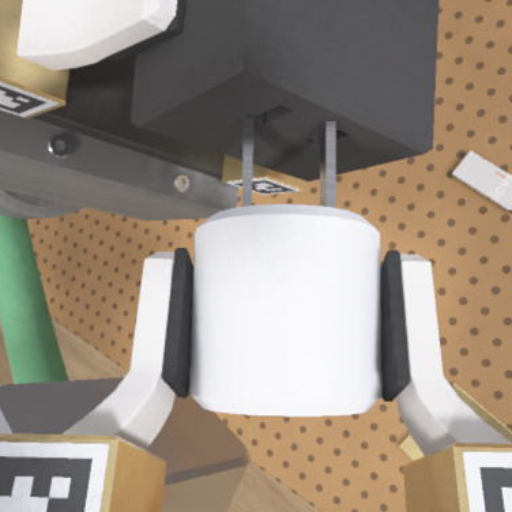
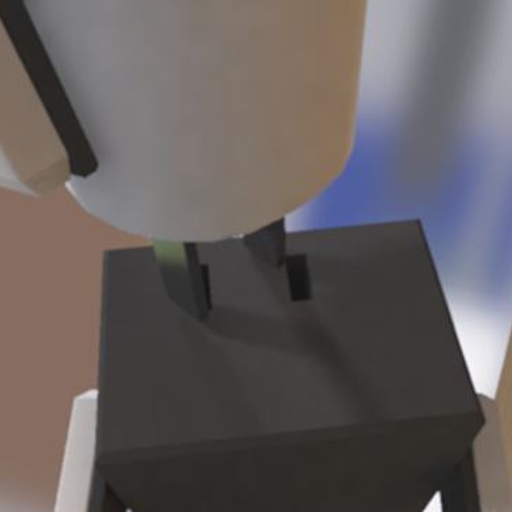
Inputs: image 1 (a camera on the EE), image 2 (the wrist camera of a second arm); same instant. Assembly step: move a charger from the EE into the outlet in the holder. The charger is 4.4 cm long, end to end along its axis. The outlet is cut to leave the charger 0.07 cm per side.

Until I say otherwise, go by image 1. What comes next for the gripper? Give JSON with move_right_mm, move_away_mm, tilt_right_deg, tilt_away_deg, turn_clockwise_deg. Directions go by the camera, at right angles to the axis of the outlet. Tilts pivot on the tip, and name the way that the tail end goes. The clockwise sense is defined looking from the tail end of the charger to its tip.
{"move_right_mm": 2.0, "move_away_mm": 1.7, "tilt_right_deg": -3, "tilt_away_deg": 3, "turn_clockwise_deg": 38}
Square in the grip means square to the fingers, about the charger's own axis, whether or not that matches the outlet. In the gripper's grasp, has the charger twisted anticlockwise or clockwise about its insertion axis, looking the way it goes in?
Clockwise
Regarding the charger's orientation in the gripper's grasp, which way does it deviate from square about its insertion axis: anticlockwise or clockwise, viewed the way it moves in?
Clockwise
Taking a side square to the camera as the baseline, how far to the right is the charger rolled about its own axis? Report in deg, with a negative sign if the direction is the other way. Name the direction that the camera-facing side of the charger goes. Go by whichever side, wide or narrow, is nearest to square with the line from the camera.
5.0
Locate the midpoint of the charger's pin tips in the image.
(288, 126)
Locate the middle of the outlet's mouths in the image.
(300, 127)
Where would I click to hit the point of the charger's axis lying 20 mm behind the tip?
(286, 249)
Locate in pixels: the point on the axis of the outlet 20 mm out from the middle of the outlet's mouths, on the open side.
(293, 248)
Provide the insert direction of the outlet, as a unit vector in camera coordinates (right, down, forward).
[0.06, -1.00, 0.07]
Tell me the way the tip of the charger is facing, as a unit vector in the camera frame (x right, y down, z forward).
[0.02, -0.99, 0.13]
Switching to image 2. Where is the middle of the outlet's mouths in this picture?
(248, 282)
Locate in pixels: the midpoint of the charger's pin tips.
(227, 281)
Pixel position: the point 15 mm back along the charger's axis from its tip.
(213, 172)
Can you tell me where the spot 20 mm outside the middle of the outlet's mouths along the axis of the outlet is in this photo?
(235, 135)
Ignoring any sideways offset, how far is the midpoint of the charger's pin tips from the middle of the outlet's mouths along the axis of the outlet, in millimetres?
0.6 mm
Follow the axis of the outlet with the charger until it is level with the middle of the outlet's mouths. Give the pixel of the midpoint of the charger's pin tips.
(228, 285)
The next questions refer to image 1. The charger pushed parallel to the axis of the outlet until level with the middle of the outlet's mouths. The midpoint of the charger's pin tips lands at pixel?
(288, 122)
